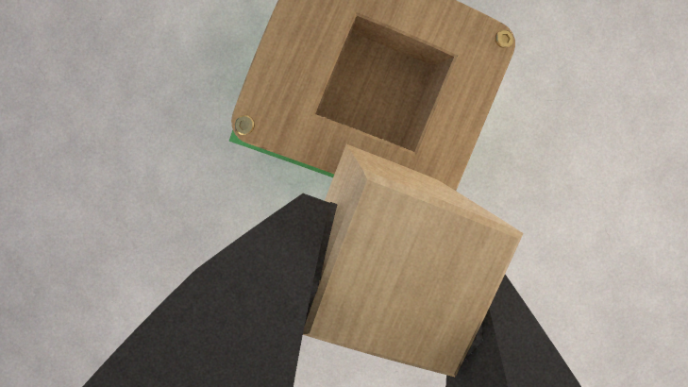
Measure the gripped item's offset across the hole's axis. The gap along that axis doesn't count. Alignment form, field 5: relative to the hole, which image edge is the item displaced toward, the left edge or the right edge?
Left edge

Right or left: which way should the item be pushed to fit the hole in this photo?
It should be pushed to the right.

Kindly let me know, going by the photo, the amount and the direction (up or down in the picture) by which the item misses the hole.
Down, 40.6 mm
